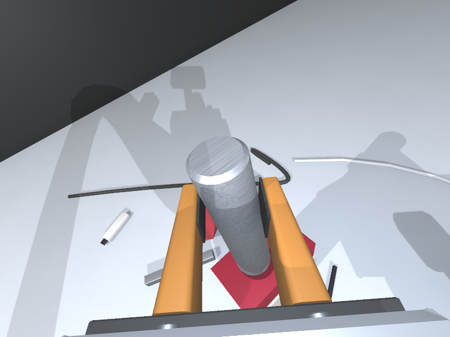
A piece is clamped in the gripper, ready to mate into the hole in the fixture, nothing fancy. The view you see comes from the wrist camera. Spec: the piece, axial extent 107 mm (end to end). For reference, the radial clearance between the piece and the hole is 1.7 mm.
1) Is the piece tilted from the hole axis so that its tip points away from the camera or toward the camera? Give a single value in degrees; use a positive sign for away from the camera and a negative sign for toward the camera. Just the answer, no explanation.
0

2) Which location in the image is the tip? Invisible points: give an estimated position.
(253, 258)

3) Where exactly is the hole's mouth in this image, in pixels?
(256, 260)

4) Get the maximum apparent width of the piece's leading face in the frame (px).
29

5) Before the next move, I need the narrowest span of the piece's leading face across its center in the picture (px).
28

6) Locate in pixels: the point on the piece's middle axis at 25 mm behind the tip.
(248, 244)

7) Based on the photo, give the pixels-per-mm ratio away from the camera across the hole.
1.3

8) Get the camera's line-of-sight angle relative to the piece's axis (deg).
20

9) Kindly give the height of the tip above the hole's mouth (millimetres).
11.5

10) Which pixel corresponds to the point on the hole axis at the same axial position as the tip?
(254, 254)

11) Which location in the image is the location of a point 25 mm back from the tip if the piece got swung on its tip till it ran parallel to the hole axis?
(248, 244)

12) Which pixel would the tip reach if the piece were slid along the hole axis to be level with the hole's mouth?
(255, 263)

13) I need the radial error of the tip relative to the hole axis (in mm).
2.7
